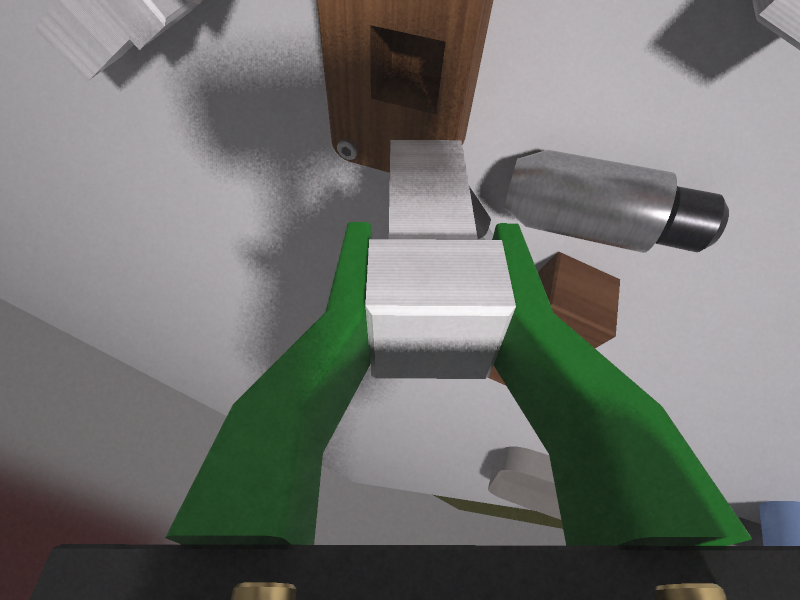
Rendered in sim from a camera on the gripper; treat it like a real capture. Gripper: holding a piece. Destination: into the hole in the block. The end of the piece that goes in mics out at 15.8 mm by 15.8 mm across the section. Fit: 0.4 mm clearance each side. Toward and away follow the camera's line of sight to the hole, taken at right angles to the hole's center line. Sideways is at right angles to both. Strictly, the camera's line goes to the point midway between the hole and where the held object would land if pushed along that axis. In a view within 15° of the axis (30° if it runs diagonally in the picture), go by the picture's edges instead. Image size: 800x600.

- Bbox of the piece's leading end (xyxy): [394, 141, 456, 191]
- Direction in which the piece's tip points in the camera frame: [0.00, -0.79, 0.61]

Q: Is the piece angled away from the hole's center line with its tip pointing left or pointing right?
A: Left

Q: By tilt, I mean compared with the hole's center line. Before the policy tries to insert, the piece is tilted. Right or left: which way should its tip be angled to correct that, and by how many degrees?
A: Right, 16 degrees

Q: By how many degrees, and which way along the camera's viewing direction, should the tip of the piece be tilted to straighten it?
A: 12° toward the camera

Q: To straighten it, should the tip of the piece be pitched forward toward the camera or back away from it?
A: The tip should be pitched forward toward the camera.
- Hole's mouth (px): [405, 72]

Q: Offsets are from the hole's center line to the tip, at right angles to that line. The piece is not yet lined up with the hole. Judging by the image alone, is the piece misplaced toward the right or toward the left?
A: Toward the right

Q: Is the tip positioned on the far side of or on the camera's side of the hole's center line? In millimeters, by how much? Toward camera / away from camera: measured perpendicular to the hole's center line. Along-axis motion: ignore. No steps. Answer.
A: 11 mm to the far side
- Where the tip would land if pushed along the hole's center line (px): [437, 140]
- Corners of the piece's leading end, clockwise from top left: [394, 141], [456, 141], [450, 191], [394, 191]
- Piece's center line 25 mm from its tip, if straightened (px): [387, 243]
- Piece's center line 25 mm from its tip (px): [428, 242]
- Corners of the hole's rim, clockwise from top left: [369, 25], [445, 41], [436, 114], [370, 98]

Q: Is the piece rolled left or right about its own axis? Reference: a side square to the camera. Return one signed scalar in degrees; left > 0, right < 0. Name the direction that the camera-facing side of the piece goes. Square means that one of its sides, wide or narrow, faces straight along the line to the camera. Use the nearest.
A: -6
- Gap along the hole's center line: 11 mm
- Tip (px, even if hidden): [423, 167]

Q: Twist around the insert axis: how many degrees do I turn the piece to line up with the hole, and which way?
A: 3°, clockwise

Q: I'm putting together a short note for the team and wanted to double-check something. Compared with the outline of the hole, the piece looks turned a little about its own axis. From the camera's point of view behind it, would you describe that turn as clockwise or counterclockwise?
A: Counterclockwise
